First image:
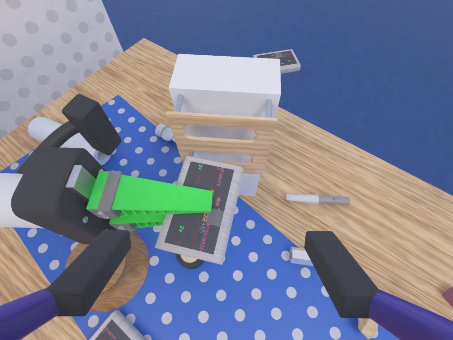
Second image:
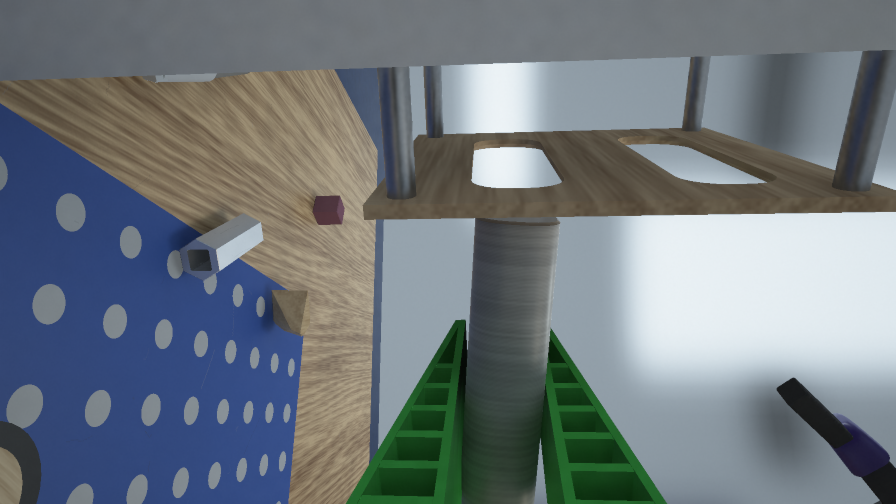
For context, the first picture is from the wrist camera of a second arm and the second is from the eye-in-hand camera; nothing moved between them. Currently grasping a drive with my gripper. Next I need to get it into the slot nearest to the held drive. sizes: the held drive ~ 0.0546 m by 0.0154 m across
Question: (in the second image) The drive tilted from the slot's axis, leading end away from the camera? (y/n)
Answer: Yes
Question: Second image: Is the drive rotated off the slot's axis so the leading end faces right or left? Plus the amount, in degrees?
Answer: Right, 4°
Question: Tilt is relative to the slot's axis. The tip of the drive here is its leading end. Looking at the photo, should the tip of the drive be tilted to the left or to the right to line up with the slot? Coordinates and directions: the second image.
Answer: To the left.
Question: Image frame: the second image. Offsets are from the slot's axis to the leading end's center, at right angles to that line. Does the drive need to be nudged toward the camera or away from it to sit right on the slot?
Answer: Away from it
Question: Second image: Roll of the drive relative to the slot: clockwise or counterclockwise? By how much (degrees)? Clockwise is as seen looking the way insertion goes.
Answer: Counterclockwise, 1°
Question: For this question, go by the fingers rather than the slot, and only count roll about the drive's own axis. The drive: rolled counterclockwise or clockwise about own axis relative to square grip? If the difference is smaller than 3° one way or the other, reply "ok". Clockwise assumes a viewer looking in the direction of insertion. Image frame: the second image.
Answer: ok
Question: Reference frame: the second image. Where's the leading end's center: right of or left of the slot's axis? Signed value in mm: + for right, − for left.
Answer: 0
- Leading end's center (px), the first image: (214, 164)
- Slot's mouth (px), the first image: (220, 158)
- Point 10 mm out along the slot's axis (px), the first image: (219, 168)
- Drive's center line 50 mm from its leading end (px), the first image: (199, 217)
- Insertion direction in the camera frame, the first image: [0.09, -0.88, 0.47]
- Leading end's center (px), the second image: (513, 203)
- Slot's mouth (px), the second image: (511, 169)
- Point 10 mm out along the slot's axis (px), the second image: (510, 212)
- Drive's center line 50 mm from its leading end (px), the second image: (498, 409)
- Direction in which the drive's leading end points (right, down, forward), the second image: [0.05, -0.97, -0.22]
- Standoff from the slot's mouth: 7 mm
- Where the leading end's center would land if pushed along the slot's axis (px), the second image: (513, 173)
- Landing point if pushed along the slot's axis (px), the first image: (215, 158)
